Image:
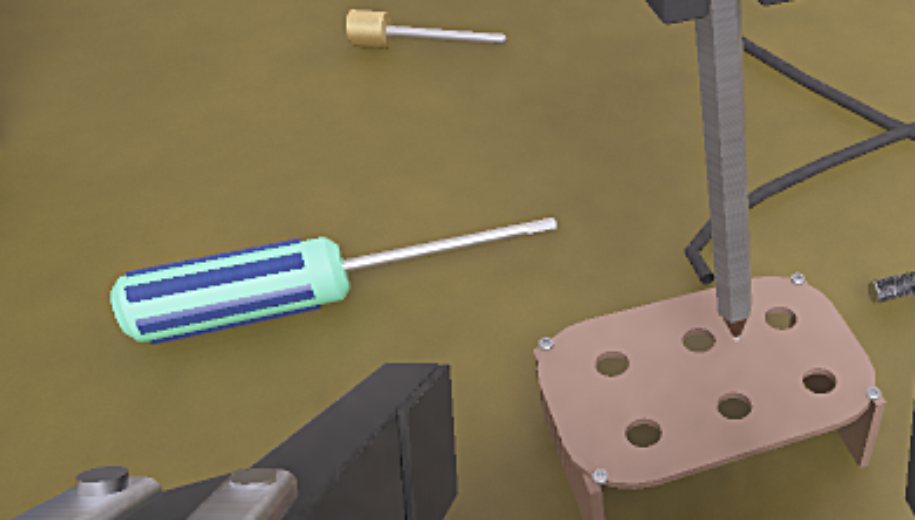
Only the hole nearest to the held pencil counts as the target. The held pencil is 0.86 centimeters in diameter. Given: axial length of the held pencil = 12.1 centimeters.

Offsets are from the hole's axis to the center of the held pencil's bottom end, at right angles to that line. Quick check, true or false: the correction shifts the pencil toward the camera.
True
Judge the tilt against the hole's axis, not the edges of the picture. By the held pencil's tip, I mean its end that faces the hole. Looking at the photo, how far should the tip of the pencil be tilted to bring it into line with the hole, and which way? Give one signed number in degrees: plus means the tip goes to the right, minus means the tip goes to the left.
-5°
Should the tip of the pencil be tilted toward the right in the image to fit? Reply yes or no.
no
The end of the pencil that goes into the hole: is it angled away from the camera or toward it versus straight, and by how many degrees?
Away from the camera, 3°
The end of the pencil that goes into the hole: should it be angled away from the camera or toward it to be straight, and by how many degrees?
Toward the camera, 3°
